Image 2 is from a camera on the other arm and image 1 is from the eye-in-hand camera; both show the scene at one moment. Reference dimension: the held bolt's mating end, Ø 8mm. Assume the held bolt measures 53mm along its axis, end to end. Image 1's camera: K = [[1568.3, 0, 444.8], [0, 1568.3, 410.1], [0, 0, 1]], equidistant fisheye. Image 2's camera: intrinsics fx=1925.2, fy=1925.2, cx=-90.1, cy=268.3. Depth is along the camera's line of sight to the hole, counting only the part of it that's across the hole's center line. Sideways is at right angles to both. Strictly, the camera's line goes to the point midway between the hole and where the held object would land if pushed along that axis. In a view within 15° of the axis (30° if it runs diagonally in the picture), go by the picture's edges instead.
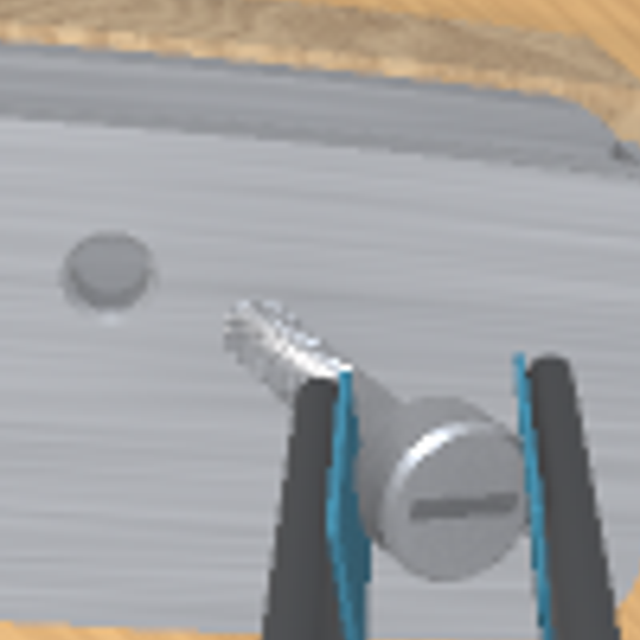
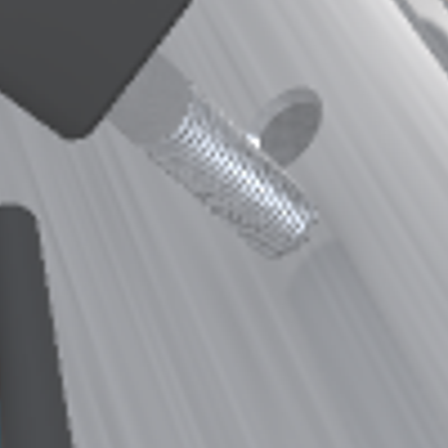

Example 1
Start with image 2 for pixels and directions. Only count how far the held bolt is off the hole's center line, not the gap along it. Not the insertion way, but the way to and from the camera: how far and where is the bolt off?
15.7 mm too close to the camera
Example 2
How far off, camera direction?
15.7 mm too close to the camera.
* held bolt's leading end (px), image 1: (254, 329)
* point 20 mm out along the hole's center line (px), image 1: (108, 348)
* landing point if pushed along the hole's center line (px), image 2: (303, 240)
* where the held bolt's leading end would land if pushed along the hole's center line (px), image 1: (252, 318)
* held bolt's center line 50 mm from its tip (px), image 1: (450, 494)
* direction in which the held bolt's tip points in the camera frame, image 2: [0.58, 0.39, 0.72]
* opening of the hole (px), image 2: (280, 131)
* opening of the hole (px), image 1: (110, 278)
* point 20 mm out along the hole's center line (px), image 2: (161, 31)
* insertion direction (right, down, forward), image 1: [-0.18, -0.43, 0.88]
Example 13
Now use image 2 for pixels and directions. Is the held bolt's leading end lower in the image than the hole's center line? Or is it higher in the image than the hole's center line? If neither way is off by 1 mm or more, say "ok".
lower
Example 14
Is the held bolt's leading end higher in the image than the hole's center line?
no
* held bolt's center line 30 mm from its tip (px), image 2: (138, 91)
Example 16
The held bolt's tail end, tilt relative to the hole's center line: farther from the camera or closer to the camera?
closer
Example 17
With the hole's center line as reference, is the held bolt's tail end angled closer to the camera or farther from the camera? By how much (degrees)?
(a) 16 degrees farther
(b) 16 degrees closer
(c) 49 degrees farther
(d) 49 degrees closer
b
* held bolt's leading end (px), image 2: (282, 223)
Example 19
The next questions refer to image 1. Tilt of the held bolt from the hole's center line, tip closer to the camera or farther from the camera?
farther
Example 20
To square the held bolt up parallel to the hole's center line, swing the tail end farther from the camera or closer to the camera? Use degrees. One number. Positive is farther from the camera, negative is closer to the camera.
4
